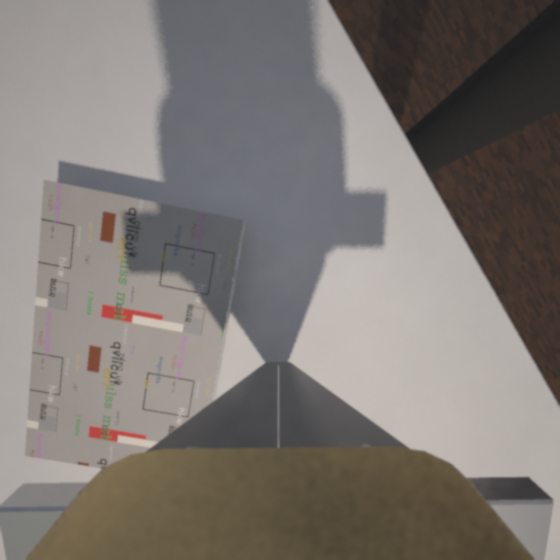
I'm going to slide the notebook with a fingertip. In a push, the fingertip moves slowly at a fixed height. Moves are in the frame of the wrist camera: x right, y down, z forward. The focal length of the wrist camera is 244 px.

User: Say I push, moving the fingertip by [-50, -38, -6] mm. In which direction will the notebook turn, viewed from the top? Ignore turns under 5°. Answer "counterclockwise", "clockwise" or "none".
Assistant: counterclockwise

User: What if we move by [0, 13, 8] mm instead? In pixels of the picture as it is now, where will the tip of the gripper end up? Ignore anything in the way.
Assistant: [277, 389]

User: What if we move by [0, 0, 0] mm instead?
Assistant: [279, 371]
